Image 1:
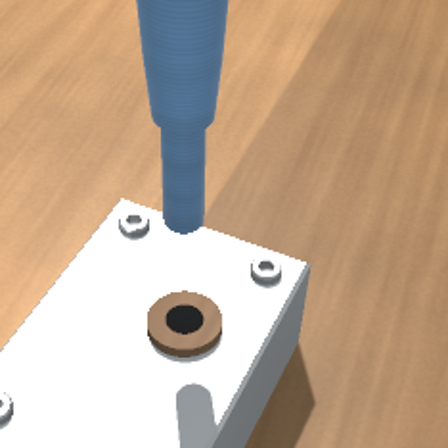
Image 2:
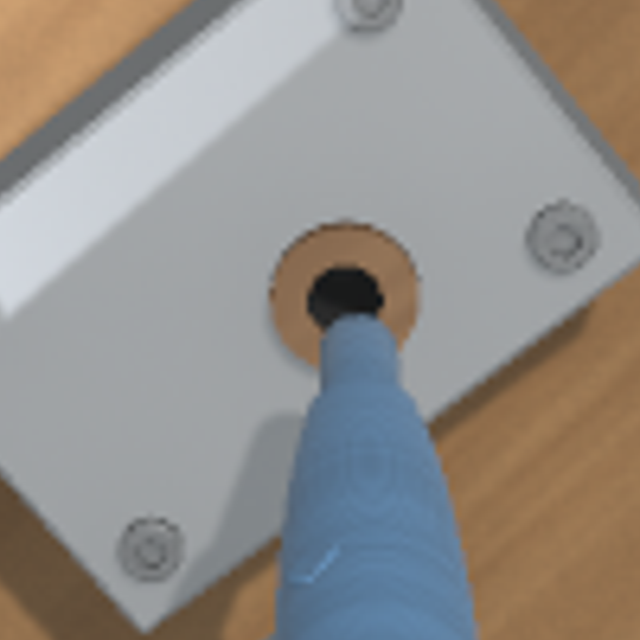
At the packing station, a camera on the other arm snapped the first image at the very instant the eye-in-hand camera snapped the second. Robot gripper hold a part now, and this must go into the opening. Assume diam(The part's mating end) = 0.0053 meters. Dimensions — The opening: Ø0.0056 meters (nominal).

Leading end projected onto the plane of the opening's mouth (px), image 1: (184, 310)
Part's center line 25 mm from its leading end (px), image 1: (182, 46)
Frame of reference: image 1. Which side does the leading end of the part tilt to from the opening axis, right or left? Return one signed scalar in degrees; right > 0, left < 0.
0
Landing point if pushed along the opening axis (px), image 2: (354, 281)
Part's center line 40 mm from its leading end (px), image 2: (370, 566)
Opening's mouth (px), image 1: (184, 319)
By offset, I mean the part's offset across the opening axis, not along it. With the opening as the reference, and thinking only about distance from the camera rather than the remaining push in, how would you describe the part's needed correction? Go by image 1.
Closer to the camera
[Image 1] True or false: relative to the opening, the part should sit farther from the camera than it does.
False
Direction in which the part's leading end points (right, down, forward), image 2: [0.08, -0.35, 0.93]
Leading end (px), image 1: (183, 220)
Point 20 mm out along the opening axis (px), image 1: (183, 215)
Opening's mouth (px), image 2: (344, 301)
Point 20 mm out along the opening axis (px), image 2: (348, 383)
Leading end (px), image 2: (358, 351)
